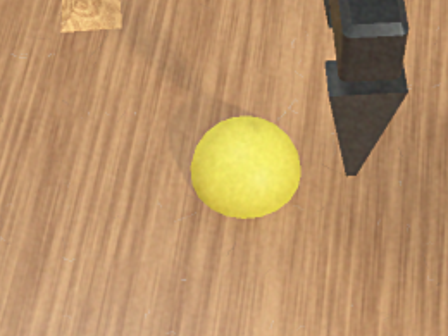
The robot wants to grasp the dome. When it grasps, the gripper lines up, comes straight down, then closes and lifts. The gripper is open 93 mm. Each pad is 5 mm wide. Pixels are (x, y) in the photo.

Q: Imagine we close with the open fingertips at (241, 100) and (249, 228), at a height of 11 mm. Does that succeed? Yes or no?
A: Yes
